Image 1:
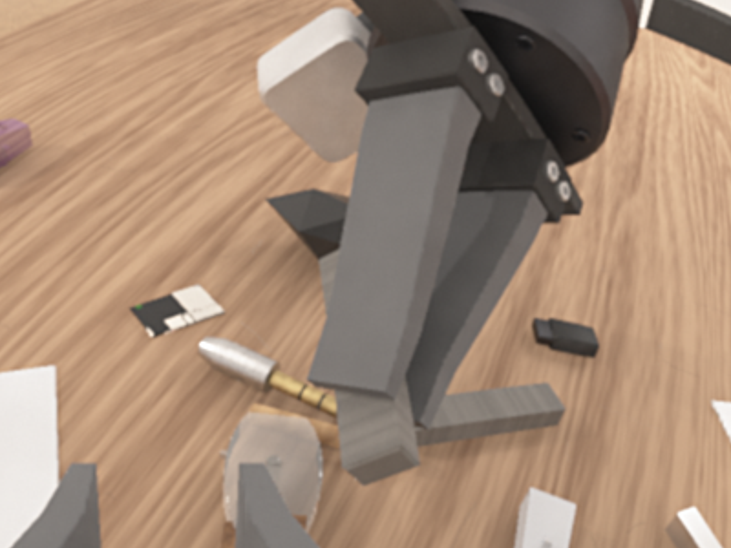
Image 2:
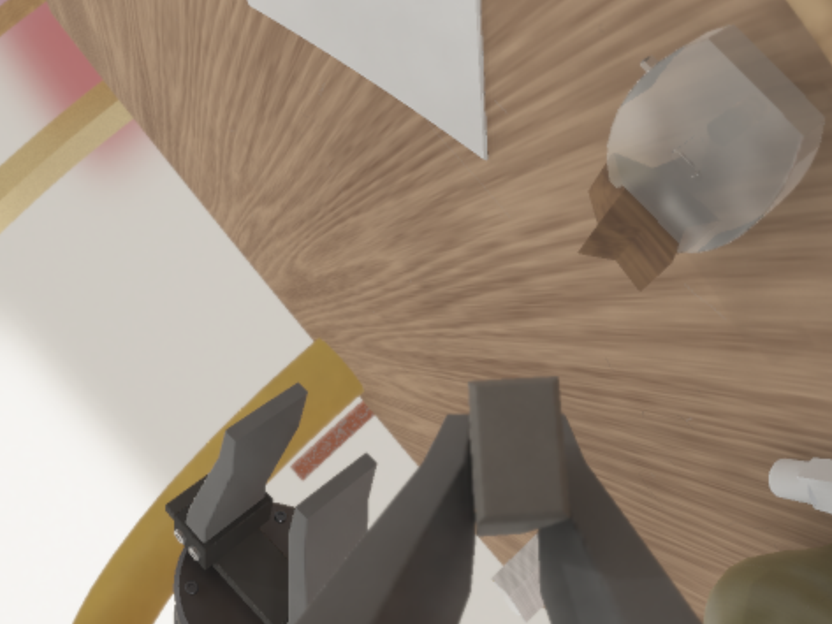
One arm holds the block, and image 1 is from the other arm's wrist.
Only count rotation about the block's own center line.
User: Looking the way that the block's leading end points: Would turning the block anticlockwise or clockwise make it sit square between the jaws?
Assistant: clockwise

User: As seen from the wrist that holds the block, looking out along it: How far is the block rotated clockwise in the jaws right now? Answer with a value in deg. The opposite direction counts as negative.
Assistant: -4

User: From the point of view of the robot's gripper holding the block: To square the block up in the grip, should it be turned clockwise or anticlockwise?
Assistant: clockwise
